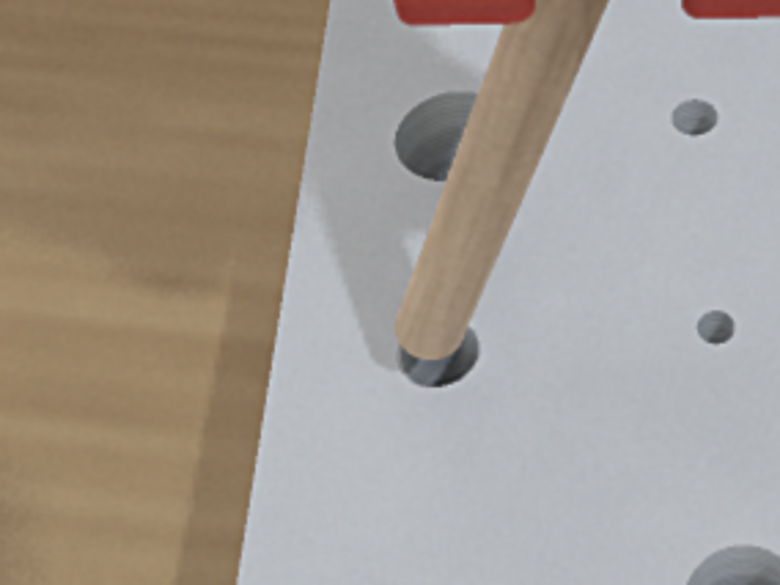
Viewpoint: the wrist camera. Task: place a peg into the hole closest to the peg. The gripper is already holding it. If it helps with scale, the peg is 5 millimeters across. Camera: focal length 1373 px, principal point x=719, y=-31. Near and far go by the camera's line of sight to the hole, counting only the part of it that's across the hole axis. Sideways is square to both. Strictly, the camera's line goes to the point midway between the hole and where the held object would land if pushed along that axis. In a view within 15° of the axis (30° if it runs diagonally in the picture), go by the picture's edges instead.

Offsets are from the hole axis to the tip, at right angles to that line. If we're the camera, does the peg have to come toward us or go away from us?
away from us
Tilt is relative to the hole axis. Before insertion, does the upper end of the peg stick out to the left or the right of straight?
right
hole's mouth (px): x=439, y=350
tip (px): x=429, y=328
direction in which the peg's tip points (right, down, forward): [-0.34, 0.69, 0.64]
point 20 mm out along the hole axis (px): x=395, y=188
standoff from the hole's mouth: 5.4 mm
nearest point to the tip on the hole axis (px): x=428, y=310
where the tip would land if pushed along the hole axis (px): x=440, y=367
